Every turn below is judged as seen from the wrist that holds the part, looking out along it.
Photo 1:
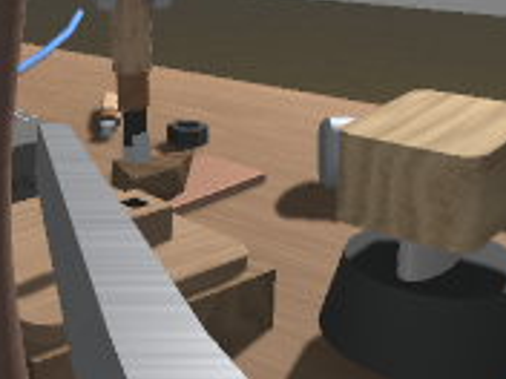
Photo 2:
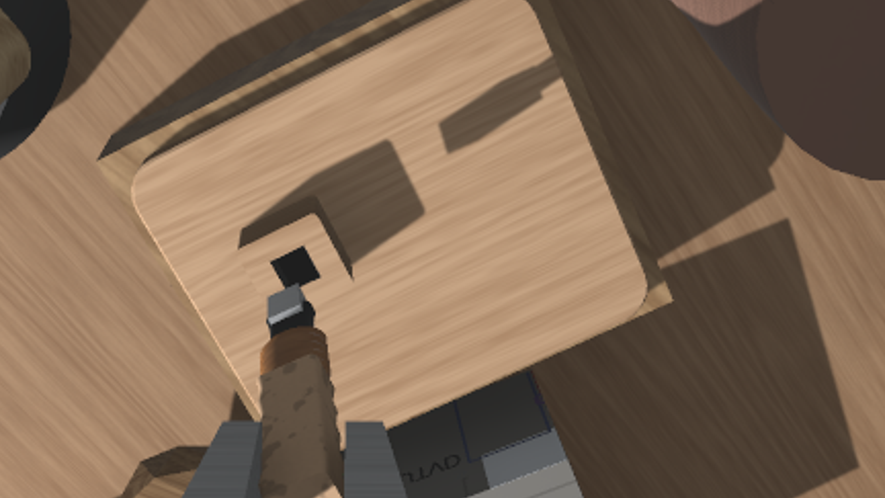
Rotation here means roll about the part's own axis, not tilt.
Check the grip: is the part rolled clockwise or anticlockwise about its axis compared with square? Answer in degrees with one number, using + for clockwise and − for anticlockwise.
-24
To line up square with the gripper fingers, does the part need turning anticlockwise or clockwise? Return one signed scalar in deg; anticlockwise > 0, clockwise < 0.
-24
